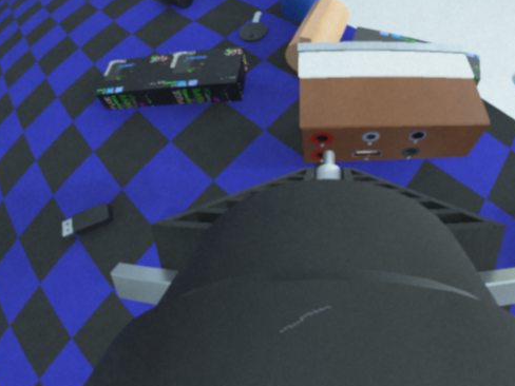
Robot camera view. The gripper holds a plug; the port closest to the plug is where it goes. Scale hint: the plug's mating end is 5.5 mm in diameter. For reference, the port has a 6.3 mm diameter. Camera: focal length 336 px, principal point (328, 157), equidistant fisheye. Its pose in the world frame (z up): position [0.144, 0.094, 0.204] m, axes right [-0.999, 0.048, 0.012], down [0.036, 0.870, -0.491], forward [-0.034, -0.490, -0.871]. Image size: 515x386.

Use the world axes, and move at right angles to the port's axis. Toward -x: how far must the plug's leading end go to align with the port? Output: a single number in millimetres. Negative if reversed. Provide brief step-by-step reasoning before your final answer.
Move to the right ≈ -2.9 mm, along [-1.00, 0.00, 0.03]
Move further from the camera ≈ -1.5 mm, along [-0.03, 0.00, -1.00]
x: -2.9 × -1.0 + -1.5 × -0.03 = 2.9 mm
=> -2.9
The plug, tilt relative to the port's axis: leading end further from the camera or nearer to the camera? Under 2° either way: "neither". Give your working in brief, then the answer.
Leading end at (328, 152)
10 mm back along its center line: (328, 169)
If it were straight, that would be at (329, 171)
The difference has a component of 1.5 px nearer to the camera
At about 0.97 px/mm, that's 1.5 / 0.97 = 1.5 mm
Its tail end leans asin(1.5 / 10) = 9° that way, so its leading end points further from the camera
=> Further
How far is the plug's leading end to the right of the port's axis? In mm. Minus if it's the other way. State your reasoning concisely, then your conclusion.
Leading end at (328, 152), port at (321, 138)
Gap along the axis ≈ 7.4 mm
Pushed straight in, it lands at (327, 139)
Its miss has a component of 5.9 px to the right
Scale that way ≈ 2.03 px/mm
Offset = 5.9 / 2.03 = 2.9 mm
=> +2.9
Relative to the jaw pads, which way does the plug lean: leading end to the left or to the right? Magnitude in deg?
0°
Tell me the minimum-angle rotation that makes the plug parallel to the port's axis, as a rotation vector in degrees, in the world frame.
[-9, 0, 3]
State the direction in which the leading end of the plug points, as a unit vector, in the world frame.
[-0.05, -0.99, -0.15]
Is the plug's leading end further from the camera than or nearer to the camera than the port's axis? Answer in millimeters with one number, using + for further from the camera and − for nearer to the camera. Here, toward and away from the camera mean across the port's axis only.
+1.5
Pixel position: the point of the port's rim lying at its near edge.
(321, 135)
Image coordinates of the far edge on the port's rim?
(322, 141)
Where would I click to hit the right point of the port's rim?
(328, 138)
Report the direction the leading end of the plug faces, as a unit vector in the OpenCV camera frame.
[0.00, -0.79, 0.61]
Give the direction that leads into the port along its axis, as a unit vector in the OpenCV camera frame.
[-0.05, -0.87, 0.49]
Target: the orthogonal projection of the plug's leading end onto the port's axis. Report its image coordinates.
(322, 151)
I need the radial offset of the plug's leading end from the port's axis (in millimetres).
3.3 mm
